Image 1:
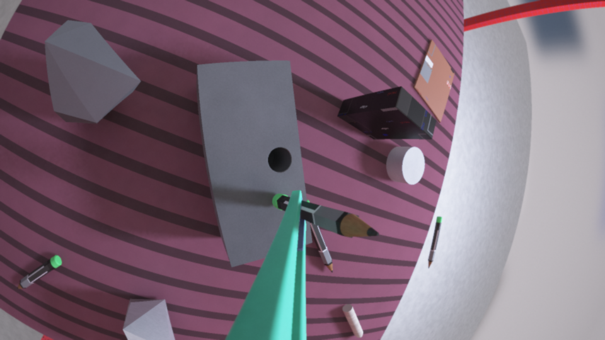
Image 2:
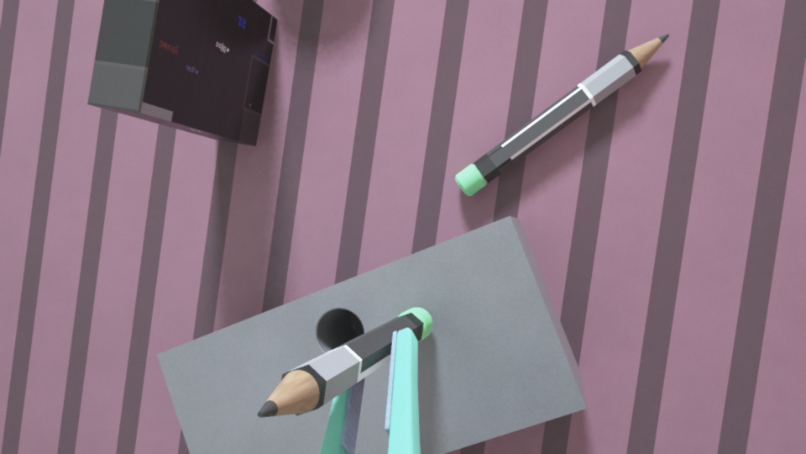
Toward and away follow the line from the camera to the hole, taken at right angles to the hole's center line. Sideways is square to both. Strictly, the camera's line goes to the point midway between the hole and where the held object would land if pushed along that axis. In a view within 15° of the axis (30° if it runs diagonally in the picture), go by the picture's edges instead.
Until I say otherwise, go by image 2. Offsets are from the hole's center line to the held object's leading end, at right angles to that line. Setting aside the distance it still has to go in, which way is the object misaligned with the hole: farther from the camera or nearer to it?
Nearer
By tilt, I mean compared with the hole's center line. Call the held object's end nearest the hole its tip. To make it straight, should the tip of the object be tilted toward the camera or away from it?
The tip should be tilted 6° away from the camera.
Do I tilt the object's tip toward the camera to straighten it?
No.
